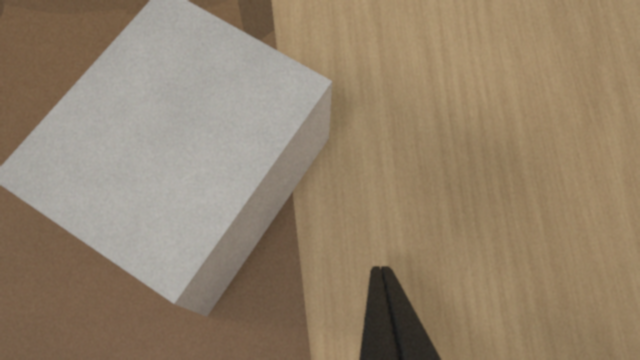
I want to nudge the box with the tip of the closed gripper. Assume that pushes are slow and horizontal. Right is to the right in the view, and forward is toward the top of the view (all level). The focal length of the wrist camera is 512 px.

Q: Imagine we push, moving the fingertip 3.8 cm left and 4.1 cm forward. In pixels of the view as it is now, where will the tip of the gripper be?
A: (240, 122)

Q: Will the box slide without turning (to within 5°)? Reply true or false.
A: false

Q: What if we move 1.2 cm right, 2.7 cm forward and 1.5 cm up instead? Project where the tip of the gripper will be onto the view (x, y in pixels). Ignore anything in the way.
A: (430, 151)
